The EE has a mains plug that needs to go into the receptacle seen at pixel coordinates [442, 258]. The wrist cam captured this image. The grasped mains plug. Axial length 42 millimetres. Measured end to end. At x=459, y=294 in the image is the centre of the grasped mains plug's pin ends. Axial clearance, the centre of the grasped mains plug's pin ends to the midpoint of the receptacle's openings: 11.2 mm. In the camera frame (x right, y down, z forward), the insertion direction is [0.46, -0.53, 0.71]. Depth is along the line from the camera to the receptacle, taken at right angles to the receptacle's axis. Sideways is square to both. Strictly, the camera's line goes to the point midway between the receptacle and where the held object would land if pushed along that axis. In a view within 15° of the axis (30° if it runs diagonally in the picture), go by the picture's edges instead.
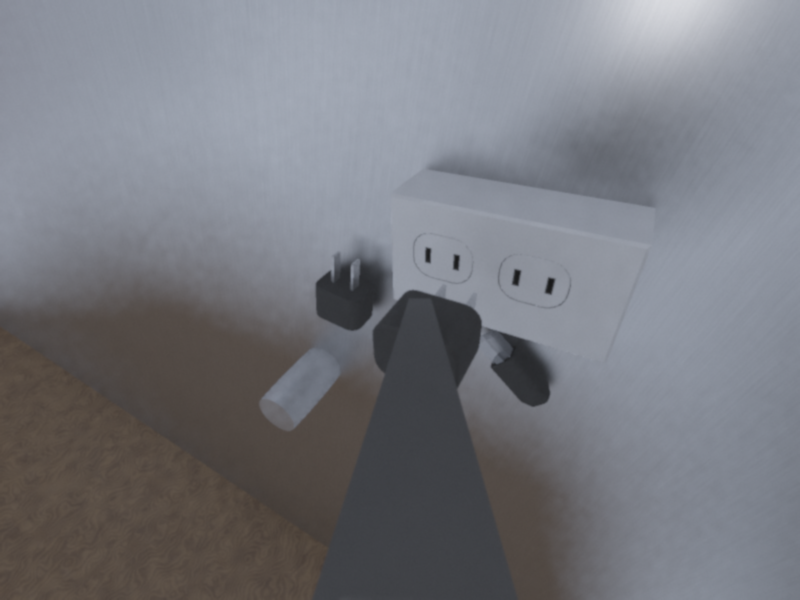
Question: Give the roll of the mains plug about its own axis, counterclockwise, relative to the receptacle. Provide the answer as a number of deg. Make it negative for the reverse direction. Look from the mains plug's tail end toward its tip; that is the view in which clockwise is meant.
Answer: 0.0

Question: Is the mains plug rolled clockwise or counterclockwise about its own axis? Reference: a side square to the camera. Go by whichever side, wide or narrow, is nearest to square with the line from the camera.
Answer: counterclockwise

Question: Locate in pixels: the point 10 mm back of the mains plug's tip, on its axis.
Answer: x=449, y=308

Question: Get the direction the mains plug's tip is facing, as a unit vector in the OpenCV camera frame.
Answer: [0.46, -0.53, 0.71]

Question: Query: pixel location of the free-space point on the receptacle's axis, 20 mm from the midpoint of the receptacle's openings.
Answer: x=421, y=283

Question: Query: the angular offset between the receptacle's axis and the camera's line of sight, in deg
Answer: 37.5

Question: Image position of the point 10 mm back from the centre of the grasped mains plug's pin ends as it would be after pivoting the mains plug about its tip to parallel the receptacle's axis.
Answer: x=449, y=308
